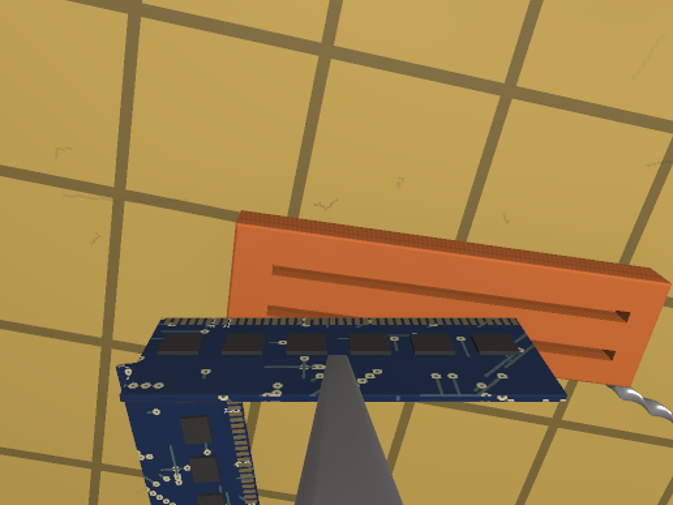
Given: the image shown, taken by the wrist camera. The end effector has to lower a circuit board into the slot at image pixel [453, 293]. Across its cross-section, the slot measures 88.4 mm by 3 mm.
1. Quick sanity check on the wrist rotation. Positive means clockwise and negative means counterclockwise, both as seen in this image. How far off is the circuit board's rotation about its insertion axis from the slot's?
-8°

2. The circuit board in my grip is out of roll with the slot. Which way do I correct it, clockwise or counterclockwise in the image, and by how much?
Clockwise, by 8°.

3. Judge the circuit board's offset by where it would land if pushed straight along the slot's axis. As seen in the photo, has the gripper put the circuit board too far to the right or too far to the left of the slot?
It has put it too far to the left.
